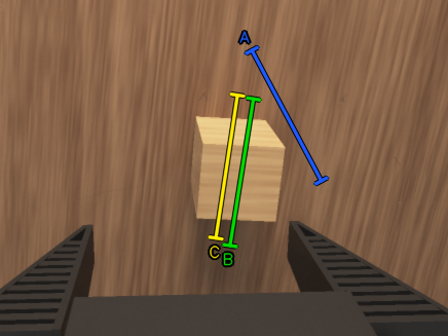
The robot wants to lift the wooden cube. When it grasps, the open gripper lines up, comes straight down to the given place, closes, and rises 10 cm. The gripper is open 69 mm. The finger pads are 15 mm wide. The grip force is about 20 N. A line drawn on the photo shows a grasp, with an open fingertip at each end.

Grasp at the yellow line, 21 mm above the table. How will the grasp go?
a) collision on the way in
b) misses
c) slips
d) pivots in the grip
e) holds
e
